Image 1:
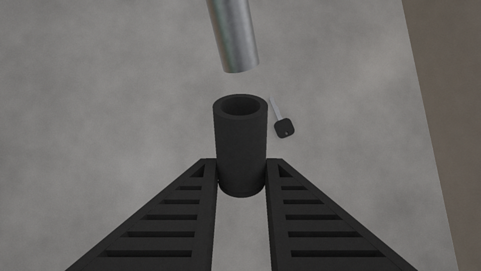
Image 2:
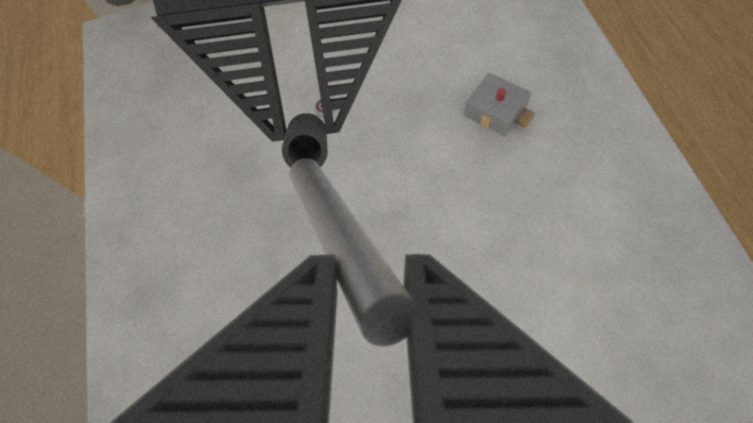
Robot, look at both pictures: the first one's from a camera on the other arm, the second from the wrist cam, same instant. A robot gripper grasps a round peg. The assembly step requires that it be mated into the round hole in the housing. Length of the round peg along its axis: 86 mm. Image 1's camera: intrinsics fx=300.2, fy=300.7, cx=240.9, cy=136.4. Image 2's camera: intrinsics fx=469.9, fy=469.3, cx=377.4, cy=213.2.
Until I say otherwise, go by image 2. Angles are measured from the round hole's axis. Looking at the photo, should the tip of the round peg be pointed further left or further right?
It should be pointed further right.
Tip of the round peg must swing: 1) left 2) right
2
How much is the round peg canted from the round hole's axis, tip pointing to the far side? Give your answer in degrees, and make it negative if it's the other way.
2
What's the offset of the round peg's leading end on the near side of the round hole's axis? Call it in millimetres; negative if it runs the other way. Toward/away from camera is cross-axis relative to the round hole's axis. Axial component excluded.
-5
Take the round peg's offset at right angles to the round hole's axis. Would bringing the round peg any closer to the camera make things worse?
No
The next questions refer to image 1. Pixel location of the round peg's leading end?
(241, 65)
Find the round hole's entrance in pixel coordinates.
(240, 105)
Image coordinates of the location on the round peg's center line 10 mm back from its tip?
(233, 29)
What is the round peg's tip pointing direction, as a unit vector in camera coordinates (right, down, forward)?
[0.21, 0.83, 0.52]
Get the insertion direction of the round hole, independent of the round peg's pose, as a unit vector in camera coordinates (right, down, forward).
[0.02, 0.83, 0.55]
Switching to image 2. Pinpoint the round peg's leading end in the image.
(305, 173)
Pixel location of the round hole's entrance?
(304, 151)
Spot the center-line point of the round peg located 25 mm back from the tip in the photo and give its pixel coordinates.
(320, 199)
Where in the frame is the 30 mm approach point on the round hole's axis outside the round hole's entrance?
(301, 178)
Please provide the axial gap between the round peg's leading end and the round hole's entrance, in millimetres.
10 mm
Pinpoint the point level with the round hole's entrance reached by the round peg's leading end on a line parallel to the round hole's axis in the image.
(306, 165)
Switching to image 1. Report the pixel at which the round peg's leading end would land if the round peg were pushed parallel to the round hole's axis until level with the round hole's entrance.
(241, 97)
